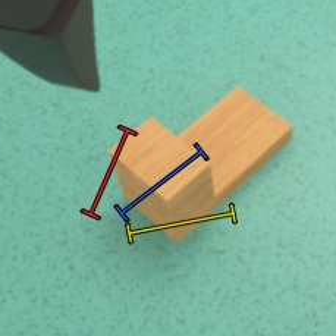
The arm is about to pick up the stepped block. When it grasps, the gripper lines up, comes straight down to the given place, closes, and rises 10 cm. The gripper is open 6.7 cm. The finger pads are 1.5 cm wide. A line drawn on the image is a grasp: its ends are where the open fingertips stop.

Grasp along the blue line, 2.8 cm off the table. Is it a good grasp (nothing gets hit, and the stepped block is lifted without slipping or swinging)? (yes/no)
yes
